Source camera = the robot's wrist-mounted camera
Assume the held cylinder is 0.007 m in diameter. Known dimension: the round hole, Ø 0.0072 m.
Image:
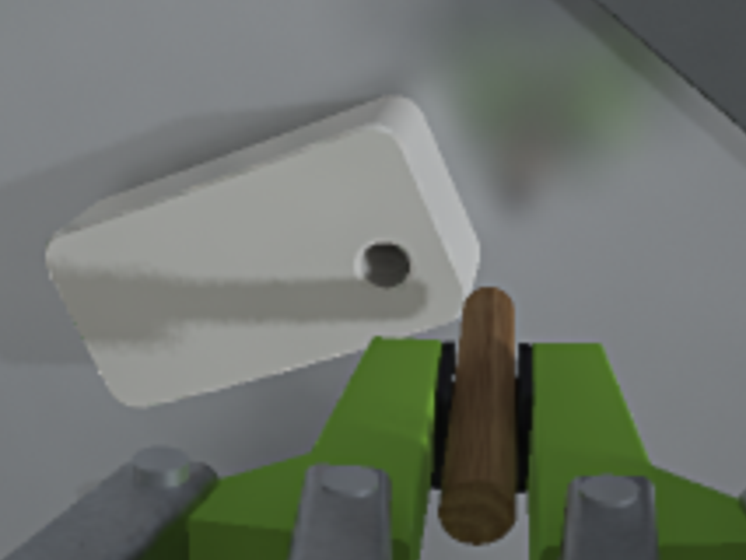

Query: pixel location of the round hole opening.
[384, 267]
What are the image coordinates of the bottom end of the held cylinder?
[488, 310]
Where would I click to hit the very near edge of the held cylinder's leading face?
[496, 287]
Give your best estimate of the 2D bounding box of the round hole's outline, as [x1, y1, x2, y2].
[359, 244, 408, 290]
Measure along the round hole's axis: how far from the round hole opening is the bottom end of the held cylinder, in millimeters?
7 mm
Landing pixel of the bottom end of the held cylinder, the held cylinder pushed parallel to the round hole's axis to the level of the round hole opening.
[493, 290]
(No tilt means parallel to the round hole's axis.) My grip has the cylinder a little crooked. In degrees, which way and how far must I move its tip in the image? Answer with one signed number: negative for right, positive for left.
-3°
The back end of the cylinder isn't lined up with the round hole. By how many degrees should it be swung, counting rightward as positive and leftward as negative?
-3°
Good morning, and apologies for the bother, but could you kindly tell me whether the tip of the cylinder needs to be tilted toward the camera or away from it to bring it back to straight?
Toward
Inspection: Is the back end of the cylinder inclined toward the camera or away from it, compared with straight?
The back end is inclined 7° toward the camera.
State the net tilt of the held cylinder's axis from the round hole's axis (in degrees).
7°
